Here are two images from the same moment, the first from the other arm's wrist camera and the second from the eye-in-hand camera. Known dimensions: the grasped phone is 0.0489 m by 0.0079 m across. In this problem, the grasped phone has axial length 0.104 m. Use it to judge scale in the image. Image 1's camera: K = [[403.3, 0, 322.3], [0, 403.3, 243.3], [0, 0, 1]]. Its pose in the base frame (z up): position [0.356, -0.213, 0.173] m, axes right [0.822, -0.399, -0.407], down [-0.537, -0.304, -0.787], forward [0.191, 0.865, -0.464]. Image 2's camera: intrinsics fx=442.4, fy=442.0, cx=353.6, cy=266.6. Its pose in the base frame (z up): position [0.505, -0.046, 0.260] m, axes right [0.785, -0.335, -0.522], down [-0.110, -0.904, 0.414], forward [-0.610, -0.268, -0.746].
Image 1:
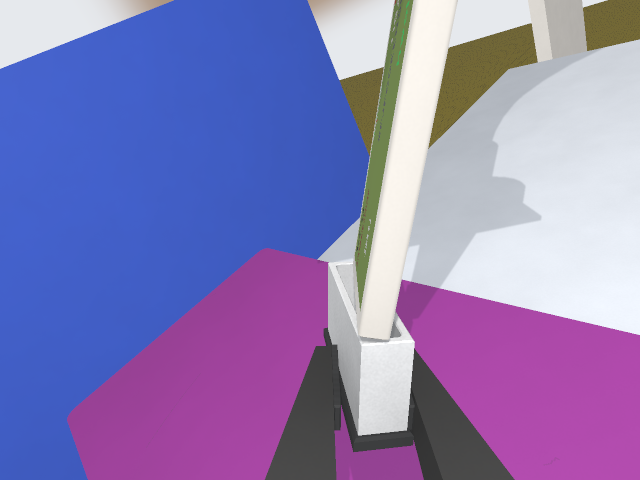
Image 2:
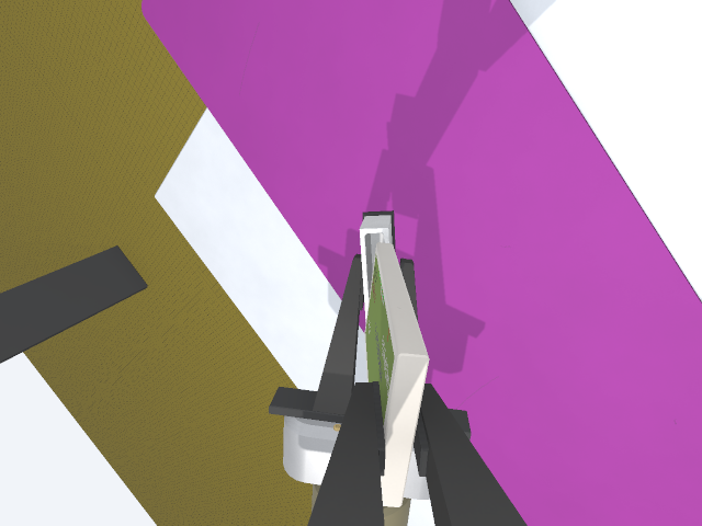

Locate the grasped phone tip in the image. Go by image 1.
(367, 296)
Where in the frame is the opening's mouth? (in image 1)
(363, 293)
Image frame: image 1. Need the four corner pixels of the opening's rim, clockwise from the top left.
(335, 264), (359, 262), (402, 336), (368, 338)
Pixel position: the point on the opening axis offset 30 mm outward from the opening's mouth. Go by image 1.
(366, 198)
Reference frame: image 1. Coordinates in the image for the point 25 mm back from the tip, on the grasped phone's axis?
(381, 216)
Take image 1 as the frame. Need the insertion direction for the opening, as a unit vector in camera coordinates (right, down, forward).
[0.00, 0.94, 0.33]
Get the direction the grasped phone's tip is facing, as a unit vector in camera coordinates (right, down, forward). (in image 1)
[-0.12, 0.94, 0.32]
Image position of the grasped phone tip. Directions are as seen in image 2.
(378, 290)
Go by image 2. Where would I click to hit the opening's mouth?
(376, 283)
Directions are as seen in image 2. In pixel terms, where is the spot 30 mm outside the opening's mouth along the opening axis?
(371, 308)
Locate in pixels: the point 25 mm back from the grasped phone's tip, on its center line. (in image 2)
(381, 312)
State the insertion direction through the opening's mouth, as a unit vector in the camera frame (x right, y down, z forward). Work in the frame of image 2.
[0.12, -0.32, 0.94]
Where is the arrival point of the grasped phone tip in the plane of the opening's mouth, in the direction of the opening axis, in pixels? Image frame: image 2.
(378, 290)
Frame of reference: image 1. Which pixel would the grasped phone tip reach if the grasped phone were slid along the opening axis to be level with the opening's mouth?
(367, 298)
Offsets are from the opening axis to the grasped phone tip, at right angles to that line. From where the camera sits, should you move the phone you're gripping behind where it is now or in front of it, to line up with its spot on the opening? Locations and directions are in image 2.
In front
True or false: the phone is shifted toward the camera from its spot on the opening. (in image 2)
False
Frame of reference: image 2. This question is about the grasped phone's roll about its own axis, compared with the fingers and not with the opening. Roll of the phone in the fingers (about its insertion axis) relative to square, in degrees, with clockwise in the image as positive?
5°
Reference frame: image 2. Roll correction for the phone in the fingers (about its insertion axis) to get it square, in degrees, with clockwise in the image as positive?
-5°
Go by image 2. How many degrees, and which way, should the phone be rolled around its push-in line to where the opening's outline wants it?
10° counterclockwise.
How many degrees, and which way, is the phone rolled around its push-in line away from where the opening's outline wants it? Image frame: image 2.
10° clockwise.
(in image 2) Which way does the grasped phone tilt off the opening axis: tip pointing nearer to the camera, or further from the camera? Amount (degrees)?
1° further
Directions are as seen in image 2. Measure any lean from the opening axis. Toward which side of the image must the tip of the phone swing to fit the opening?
Right
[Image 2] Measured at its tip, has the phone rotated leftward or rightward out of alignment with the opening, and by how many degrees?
Leftward, 7°
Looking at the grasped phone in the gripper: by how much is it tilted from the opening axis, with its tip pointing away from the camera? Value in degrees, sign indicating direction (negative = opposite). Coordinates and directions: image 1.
-2
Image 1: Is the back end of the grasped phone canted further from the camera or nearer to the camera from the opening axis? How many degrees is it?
2° further
